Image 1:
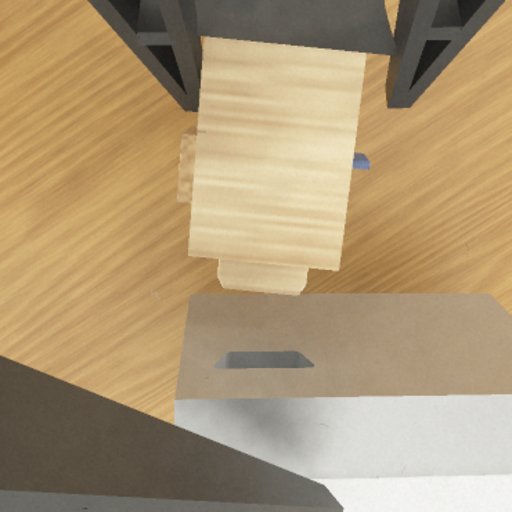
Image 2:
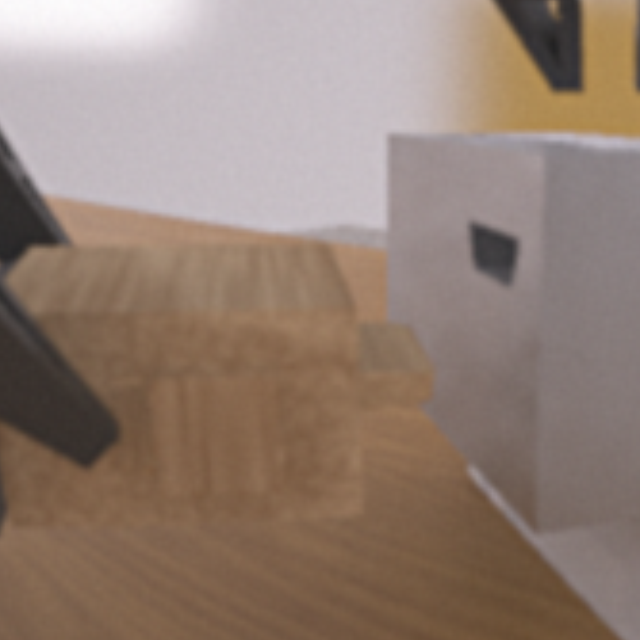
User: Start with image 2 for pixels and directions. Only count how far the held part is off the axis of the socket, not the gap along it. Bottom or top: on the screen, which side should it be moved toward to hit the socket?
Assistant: top
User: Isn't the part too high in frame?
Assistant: No
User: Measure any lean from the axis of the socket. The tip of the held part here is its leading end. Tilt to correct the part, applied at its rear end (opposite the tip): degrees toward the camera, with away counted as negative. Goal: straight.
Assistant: 4°
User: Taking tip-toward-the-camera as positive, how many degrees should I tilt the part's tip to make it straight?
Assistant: -4 degrees
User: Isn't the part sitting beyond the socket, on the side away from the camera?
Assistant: Yes
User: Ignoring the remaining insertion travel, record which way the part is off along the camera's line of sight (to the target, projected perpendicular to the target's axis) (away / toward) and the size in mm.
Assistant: Away, 3.0 mm
